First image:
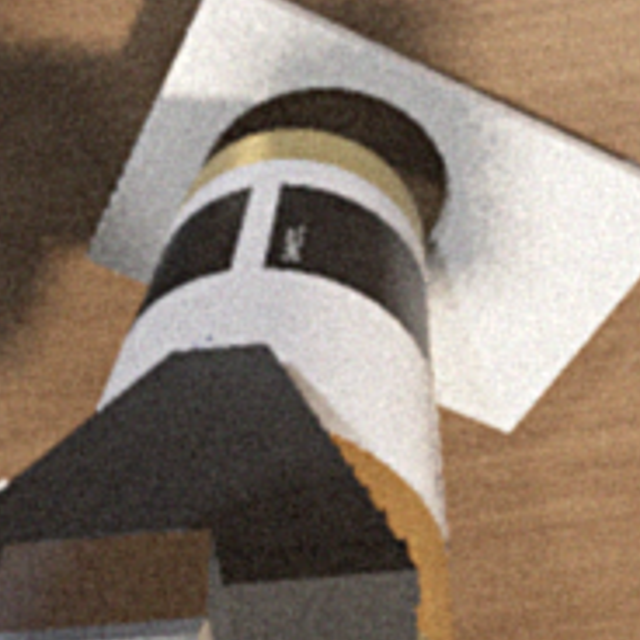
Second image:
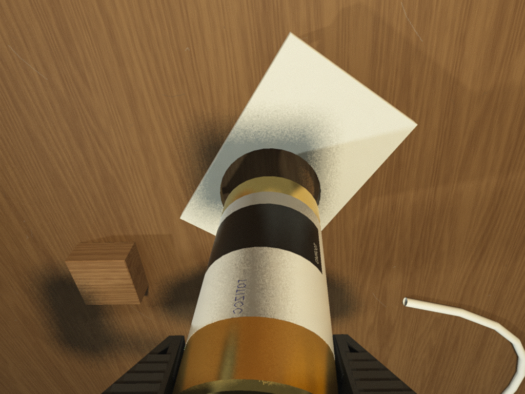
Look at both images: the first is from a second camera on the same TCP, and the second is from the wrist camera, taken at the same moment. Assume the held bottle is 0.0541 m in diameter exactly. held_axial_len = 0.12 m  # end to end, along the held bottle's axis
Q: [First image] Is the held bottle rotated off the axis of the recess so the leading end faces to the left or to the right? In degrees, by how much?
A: 4 degrees right
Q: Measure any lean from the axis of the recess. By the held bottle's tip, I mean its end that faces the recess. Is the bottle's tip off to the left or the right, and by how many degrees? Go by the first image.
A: The right, 4°
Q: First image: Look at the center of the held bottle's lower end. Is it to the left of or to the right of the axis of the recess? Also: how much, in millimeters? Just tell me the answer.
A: 5.4 mm left
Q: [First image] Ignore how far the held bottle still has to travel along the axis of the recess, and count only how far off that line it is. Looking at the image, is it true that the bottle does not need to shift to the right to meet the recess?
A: No
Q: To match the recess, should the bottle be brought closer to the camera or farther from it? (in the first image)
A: Closer
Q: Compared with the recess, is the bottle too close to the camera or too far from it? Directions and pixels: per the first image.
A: Too far
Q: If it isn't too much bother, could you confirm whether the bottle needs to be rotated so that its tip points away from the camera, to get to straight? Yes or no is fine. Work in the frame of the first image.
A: No
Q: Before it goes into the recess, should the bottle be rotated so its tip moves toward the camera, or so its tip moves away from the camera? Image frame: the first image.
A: It should be rotated so its tip moves toward the camera.
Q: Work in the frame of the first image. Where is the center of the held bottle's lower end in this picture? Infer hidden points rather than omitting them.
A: [299, 236]
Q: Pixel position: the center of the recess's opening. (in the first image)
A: [323, 202]
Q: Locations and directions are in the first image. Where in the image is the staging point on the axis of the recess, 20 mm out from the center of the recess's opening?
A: [324, 250]
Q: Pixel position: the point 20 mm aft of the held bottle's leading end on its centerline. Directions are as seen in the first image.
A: [291, 287]
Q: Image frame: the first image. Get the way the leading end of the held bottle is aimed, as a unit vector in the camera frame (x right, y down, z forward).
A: [0.11, -0.43, 0.90]
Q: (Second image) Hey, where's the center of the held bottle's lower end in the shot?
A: [271, 215]
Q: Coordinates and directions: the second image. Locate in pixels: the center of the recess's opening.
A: [270, 195]
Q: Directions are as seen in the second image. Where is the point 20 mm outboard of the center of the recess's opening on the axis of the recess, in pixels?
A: [269, 214]
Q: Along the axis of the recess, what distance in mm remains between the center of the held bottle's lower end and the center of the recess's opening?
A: 12.8 mm
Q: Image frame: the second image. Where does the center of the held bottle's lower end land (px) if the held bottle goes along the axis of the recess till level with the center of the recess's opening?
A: [271, 203]
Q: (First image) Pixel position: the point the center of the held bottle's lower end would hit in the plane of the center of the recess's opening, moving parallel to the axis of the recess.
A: [300, 206]
